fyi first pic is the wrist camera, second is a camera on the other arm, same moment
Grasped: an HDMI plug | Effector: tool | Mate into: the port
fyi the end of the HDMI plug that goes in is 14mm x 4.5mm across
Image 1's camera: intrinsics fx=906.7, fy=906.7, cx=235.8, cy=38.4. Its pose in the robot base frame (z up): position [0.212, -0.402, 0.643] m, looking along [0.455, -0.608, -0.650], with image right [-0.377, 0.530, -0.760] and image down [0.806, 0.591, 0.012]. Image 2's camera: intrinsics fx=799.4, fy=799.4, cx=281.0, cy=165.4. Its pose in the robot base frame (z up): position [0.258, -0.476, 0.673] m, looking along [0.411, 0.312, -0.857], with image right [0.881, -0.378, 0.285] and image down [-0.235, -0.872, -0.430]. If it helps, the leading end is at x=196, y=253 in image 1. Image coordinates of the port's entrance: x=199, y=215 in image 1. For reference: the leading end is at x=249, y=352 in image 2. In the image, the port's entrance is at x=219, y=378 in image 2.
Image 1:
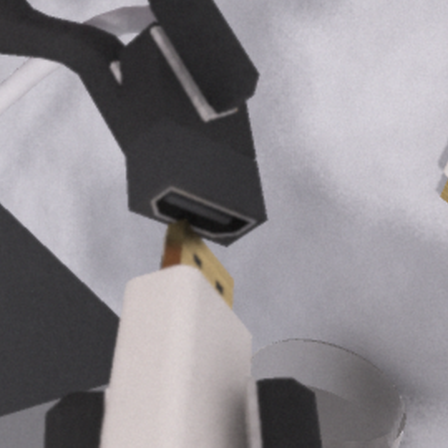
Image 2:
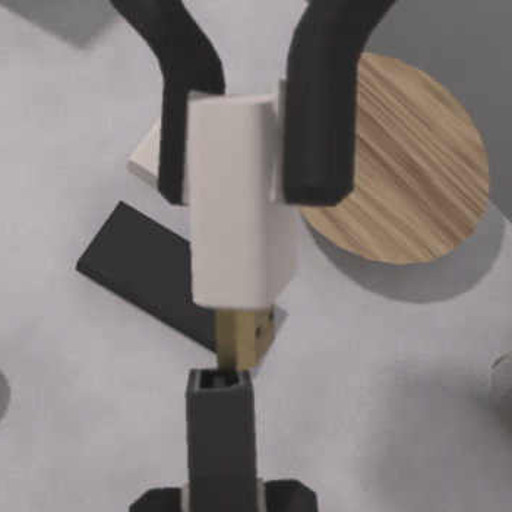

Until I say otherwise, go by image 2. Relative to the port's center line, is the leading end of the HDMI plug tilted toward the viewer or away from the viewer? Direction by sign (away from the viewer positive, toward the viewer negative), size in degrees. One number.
13
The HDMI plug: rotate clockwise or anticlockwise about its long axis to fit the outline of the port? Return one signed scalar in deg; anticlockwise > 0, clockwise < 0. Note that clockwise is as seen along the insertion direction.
20
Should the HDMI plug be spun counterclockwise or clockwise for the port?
Counterclockwise
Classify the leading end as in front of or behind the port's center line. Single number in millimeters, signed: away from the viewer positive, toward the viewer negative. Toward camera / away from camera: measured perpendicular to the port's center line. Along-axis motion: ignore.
2.8
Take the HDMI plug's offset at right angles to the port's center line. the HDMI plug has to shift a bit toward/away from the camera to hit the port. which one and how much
toward, 2.8 mm
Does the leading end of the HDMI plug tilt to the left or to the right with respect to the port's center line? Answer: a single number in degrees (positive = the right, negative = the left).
-1
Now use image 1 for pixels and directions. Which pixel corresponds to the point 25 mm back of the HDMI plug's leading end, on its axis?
x=179, y=428
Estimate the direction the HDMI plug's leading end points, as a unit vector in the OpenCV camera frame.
[0.04, -0.62, 0.78]
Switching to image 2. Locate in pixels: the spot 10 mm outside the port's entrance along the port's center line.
x=216, y=302
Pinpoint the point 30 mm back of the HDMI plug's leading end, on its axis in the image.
x=244, y=134
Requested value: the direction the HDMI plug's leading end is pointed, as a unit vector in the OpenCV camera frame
[0.02, 0.99, 0.15]
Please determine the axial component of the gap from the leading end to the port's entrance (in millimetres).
2.7 mm
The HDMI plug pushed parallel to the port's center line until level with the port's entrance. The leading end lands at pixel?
x=250, y=373
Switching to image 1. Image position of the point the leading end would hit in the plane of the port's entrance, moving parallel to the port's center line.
x=194, y=235
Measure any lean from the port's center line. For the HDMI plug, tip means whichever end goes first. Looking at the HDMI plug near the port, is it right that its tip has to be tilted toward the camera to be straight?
Yes
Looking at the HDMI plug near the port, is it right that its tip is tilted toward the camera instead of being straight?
No
